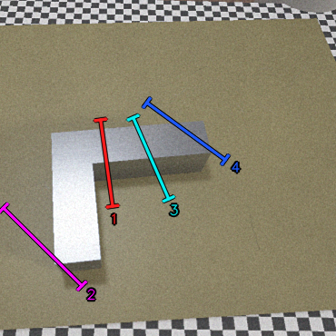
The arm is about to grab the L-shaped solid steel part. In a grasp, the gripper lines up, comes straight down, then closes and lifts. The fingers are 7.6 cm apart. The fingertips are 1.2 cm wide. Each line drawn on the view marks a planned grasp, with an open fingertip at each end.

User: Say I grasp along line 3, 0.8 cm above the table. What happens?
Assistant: It swings in the fingers, since they grip too far from its center of mass.
